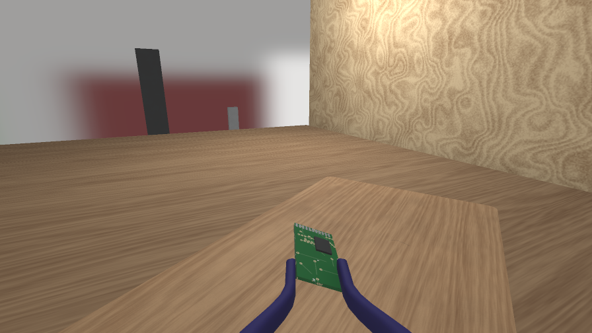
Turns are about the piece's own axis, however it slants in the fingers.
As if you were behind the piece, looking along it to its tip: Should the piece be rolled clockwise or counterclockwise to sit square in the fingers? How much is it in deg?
21° counterclockwise
